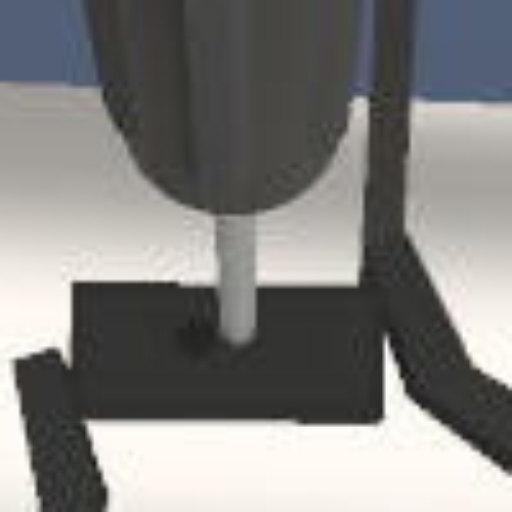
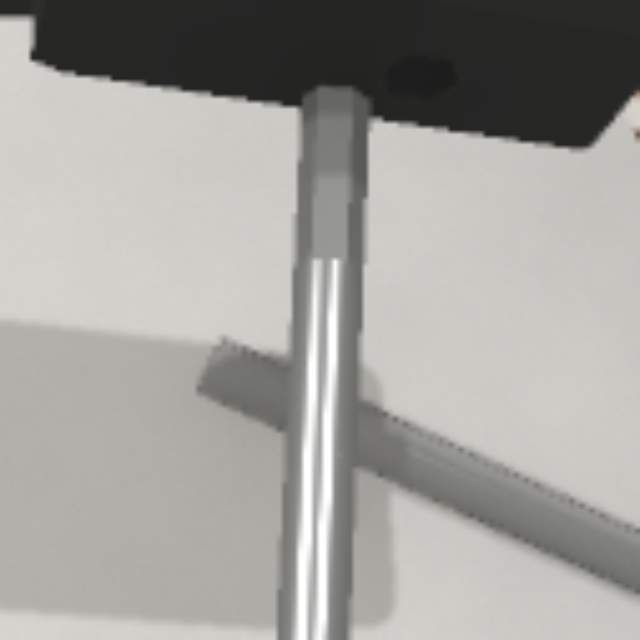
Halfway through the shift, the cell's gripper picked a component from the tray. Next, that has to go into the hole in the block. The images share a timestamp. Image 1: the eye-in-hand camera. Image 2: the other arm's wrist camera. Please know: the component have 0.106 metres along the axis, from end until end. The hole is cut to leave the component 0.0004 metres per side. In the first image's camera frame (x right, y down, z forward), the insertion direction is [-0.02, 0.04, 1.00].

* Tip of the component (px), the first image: (238, 330)
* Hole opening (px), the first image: (194, 336)
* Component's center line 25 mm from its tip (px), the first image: (236, 255)
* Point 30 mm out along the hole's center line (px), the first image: (179, 308)
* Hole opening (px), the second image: (420, 80)
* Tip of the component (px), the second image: (336, 95)
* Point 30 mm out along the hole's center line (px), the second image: (448, 596)
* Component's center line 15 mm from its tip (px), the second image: (324, 359)
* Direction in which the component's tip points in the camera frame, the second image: [0.03, -0.98, 0.21]
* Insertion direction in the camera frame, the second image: [-0.04, -0.92, 0.39]
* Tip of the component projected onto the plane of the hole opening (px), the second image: (335, 73)
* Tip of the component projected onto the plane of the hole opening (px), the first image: (238, 331)

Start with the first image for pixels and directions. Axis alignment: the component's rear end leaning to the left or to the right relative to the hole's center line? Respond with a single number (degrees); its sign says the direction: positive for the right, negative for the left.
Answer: 0.7

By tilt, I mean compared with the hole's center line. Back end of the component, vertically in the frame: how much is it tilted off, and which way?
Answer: 11.3°, up

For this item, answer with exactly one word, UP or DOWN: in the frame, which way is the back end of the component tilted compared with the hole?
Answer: UP

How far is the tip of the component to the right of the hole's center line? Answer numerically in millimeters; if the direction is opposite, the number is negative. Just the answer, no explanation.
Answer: 4.8

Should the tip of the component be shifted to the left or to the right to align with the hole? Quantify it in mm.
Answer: Left, 4.8 mm

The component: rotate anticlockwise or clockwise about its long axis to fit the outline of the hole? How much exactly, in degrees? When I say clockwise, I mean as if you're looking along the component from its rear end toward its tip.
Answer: Unclear from this view: somewhere between 21.0 degrees clockwise and 7.0 degrees anticlockwise. A closer look or another angle would help.

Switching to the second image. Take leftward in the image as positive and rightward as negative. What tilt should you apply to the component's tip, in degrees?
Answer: 4.4°

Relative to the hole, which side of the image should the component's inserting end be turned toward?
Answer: Left

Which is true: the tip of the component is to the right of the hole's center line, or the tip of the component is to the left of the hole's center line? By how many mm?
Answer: Left, 4.7 mm

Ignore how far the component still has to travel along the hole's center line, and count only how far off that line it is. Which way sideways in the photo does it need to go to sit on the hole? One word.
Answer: right
